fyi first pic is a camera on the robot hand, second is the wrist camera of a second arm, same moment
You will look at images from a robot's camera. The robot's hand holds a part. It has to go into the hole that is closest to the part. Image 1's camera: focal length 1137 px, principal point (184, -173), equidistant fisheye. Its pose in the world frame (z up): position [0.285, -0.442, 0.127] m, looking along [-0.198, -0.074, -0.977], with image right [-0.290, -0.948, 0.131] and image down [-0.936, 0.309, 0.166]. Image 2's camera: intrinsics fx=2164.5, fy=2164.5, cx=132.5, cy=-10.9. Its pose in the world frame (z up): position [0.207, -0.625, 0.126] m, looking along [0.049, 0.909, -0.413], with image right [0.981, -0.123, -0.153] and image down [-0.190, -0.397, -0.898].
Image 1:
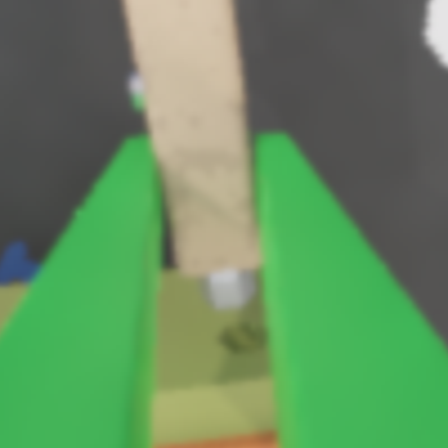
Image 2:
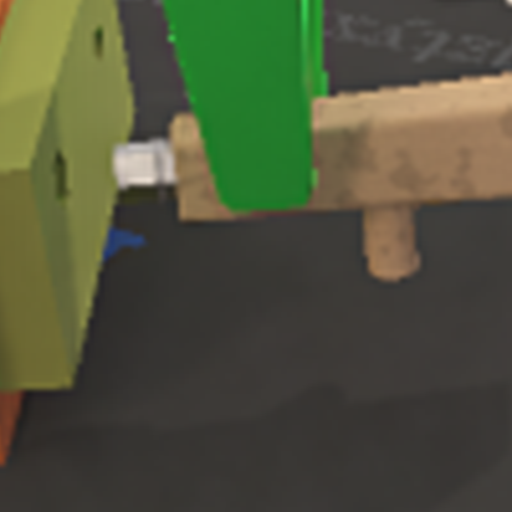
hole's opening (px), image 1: (244, 337)
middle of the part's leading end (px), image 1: (228, 295)
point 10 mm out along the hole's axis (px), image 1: (240, 263)
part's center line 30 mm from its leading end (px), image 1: (187, 45)
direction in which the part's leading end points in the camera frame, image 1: [0.15, 0.98, 0.16]
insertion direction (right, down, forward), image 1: [0.06, 0.98, 0.18]
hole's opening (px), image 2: (61, 180)
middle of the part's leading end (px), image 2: (118, 175)
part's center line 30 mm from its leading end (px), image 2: (425, 143)
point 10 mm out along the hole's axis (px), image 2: (162, 172)
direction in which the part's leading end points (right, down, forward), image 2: [-0.99, 0.11, 0.08]
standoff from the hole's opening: 5.4 mm
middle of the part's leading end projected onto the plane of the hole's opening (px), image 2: (64, 179)
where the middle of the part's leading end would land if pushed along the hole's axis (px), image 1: (230, 335)
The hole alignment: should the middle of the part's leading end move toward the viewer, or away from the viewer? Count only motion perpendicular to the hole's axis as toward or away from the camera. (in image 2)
toward
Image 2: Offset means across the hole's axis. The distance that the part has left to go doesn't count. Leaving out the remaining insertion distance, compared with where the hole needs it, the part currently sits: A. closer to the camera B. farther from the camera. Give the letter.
B
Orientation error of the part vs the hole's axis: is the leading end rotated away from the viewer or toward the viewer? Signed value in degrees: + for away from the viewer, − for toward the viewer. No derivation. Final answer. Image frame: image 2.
-5
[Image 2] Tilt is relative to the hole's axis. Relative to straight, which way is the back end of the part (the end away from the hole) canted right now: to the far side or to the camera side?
Far side
